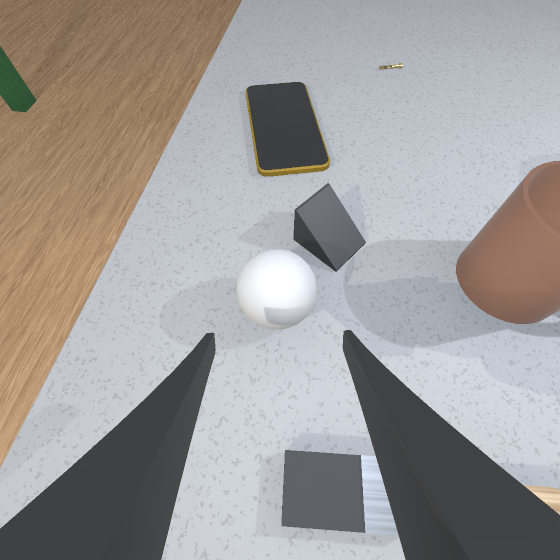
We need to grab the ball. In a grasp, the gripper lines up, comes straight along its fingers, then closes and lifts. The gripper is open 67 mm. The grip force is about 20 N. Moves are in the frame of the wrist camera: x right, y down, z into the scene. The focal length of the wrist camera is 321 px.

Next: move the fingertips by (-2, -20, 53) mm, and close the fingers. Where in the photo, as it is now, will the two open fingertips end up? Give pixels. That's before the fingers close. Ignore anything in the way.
(228, 298) and (325, 296)

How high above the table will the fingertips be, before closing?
32 mm

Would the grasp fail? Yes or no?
No

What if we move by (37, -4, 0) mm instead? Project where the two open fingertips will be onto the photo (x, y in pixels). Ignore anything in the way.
(286, 332) and (414, 330)

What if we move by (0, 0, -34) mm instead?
(198, 356) and (358, 353)

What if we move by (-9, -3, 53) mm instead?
(216, 321) and (314, 319)
